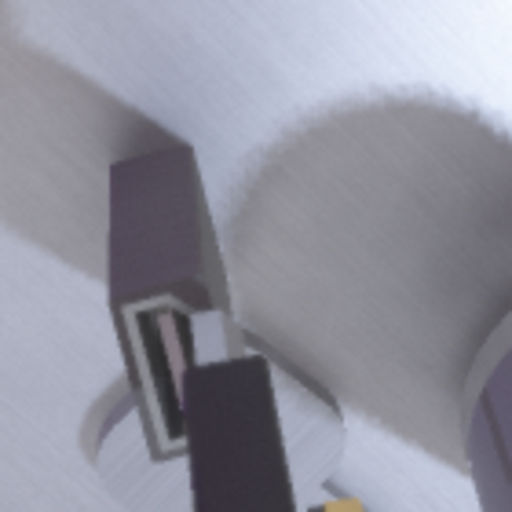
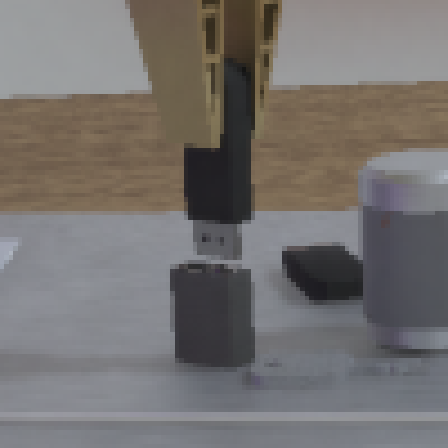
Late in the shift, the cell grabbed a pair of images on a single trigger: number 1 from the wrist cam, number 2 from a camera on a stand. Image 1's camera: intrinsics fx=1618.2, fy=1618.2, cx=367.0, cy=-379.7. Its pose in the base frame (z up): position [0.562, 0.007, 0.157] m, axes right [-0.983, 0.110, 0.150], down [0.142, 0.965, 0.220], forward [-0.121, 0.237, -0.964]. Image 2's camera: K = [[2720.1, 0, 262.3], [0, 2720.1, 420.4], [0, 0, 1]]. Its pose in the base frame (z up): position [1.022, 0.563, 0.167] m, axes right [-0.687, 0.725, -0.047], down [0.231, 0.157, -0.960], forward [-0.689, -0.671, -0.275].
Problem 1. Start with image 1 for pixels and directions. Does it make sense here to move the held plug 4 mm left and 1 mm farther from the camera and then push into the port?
No. Twist the held plug 8.0° counterclockwise, as seen from its rear end. Then make that move, and guide it straight in.
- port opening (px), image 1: [177, 370]
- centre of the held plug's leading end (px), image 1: [220, 375]
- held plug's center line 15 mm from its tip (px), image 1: [238, 491]
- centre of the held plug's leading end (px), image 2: [220, 256]
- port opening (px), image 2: [210, 268]
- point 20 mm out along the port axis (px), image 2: [206, 187]
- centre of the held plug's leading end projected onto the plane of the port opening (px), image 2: [221, 265]
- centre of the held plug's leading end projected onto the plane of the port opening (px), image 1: [219, 358]
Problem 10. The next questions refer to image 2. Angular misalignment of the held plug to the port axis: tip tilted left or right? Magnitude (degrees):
left, 1.0°
